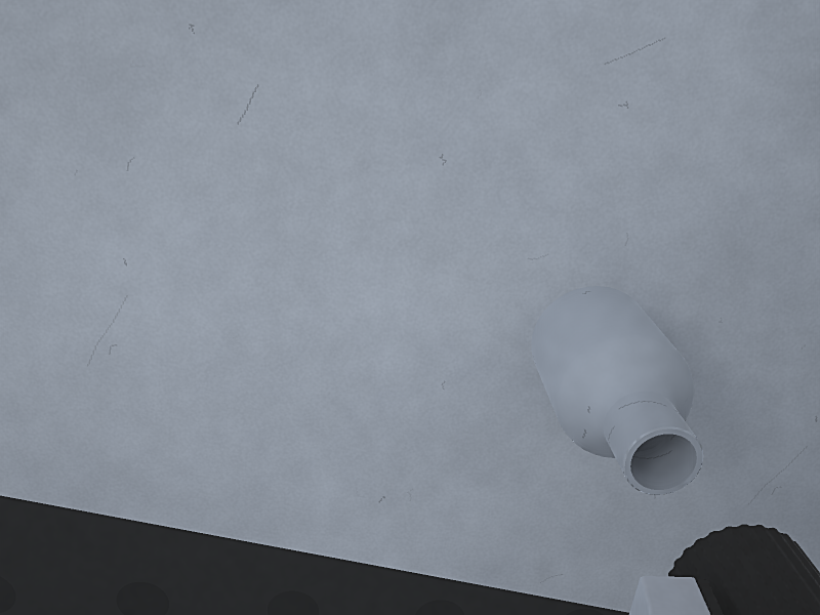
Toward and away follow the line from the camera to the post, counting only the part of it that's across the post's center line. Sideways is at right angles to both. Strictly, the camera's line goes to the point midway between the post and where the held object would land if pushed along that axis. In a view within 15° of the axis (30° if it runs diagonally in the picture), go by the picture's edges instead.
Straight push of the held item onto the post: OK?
Yes. It's lined up and straight, so slide it straight on.
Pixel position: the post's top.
[663, 462]
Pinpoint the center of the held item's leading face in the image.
[735, 581]
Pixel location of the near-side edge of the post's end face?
[646, 433]
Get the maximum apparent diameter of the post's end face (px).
83
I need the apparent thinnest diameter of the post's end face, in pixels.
66
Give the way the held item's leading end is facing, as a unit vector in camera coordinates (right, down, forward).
[-0.03, -0.38, 0.93]
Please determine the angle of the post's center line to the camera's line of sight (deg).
39
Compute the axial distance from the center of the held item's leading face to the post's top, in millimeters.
26.8
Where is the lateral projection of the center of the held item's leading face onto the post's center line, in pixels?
[735, 581]
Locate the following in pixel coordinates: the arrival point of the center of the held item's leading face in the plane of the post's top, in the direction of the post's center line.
[663, 462]
